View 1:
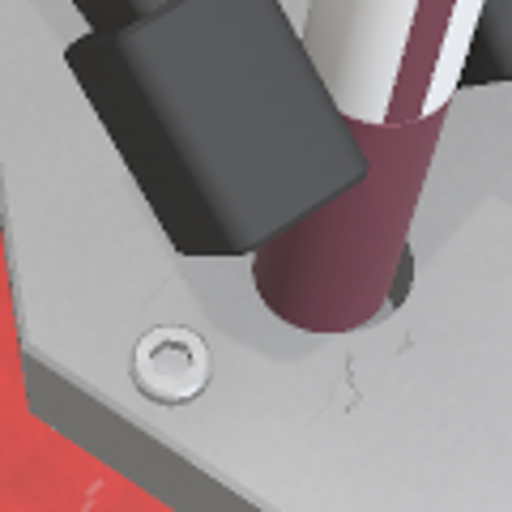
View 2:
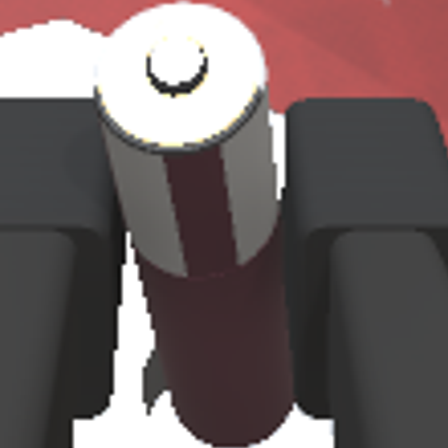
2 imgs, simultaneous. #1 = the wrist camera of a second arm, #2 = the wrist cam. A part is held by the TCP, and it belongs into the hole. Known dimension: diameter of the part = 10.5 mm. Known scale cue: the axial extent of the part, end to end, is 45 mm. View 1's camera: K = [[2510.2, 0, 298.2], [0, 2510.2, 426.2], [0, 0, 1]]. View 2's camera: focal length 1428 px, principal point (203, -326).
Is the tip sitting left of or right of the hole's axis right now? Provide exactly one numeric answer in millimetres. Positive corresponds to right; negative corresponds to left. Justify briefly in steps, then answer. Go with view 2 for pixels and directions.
Tip at (233, 381), hole at (209, 383)
Gap along the axis ≈ 0.6 mm
Pushed straight in, it lands at (233, 385)
Its miss has a component of 23.4 px right
Scale that way ≈ 12.47 px/mm
Offset = 23.4 / 12.47 = 1.9 mm
Answer: 1.9
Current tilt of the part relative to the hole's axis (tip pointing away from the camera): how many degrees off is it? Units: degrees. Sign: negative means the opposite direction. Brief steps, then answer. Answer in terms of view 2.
If it were straight, the part would be seen about 22° from end-on
It's seen about 22° from end-on
Its back end leans 22 - 22 = 0°
Answer: 0
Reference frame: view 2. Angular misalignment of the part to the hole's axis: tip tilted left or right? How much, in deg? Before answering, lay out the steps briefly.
Tip at (233, 381)
30 mm back along its center line: (199, 191)
If it were straight, that would be at (239, 189)
The difference has a component of 40.2 px left
At about 15.14 px/mm, that's 40.2 / 15.14 = 2.7 mm
Its back end leans asin(2.7 / 30) = 5° that way, so its tip points right
Answer: right, 5 degrees
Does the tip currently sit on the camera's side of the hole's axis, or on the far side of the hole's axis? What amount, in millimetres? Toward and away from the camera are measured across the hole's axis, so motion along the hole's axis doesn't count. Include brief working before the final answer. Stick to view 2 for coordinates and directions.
View 2: tip at (233, 381), hole at (209, 383)
View 1: tip at (321, 274), hole at (341, 266)
Let g be the gap along the axis, d the offset away from view 2's camera, and s the offset to the right in view 2
s ≈ 1.9 mm
In view 2 it looks 0.1 mm out along the axis: 0.38 g + 0.93 d - 0.02 s = 0.1
In view 1 it looks -0.9 mm out along the axis: 0.45 g - 0.64 d - 0.62 s = -0.9
Solving: g = 0.5 mm, d = -0.1 mm
Answer: camera's side, 0.1 mm
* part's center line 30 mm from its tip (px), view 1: (383, 45)
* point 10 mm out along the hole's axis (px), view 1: (351, 203)
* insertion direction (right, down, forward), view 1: [-0.06, 0.39, 0.92]
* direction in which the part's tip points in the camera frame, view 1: [-0.13, 0.44, 0.89]
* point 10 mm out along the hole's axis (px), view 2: (210, 327)
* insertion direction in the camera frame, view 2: [0.00, 0.75, 0.66]
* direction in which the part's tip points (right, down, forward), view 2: [0.09, 0.75, 0.66]
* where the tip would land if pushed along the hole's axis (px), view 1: (320, 277)
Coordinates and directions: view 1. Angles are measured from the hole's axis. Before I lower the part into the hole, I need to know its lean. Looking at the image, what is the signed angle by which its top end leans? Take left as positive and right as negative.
-3°
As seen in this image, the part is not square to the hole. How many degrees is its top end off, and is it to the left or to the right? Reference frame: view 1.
3 degrees, to the right
